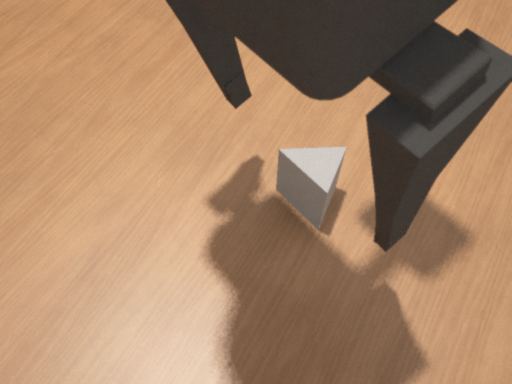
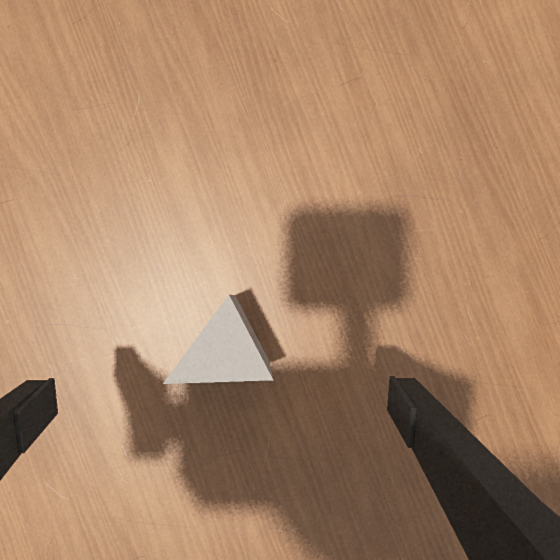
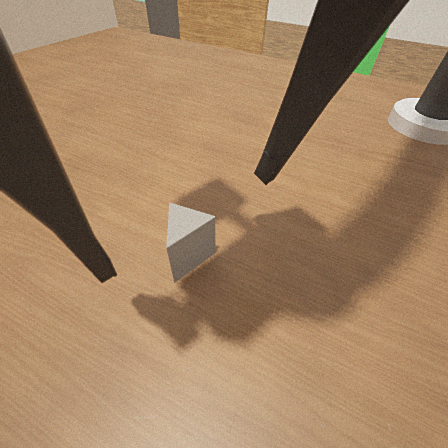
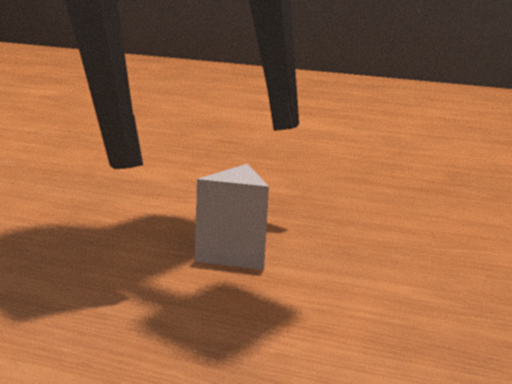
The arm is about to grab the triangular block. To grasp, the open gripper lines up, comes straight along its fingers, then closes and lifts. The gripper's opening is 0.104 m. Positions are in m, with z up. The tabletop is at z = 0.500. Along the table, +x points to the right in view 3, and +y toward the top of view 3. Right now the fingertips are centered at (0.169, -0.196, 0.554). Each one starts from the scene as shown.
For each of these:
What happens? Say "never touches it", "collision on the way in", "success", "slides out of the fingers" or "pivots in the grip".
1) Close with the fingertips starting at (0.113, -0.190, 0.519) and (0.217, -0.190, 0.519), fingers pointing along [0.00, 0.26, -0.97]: success
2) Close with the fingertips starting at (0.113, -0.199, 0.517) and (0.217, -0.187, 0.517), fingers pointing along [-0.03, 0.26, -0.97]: success
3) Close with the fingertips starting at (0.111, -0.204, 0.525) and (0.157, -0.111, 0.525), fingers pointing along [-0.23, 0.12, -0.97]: never touches it
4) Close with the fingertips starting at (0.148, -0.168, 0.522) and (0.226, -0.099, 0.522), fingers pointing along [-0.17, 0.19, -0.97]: collision on the way in
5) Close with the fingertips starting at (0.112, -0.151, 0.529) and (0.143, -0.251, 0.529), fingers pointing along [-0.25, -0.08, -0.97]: never touches it
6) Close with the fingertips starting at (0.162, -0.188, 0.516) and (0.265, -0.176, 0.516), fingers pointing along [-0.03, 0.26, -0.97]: collision on the way in
